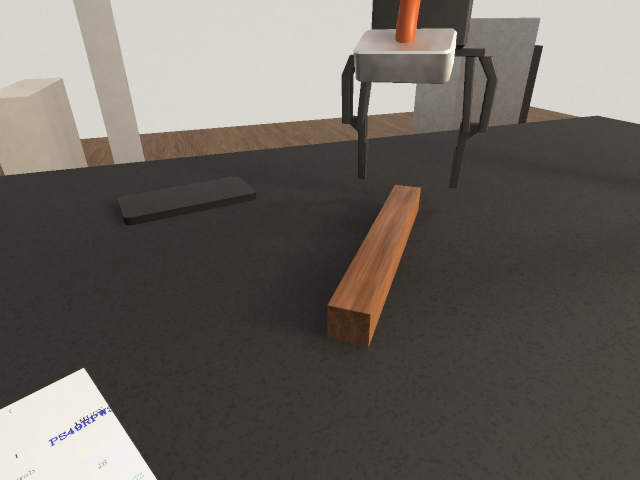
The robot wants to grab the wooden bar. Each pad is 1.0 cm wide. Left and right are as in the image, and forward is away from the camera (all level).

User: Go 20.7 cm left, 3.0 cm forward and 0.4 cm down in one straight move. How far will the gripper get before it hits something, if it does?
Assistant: About 4.5 cm
